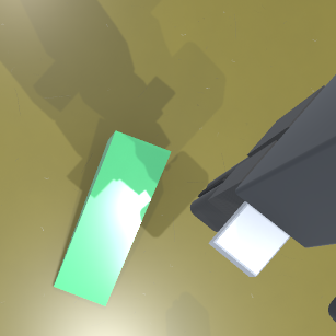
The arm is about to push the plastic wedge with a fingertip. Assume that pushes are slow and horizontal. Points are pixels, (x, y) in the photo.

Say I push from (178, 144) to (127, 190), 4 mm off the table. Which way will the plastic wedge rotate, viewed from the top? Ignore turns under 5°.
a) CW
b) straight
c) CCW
b
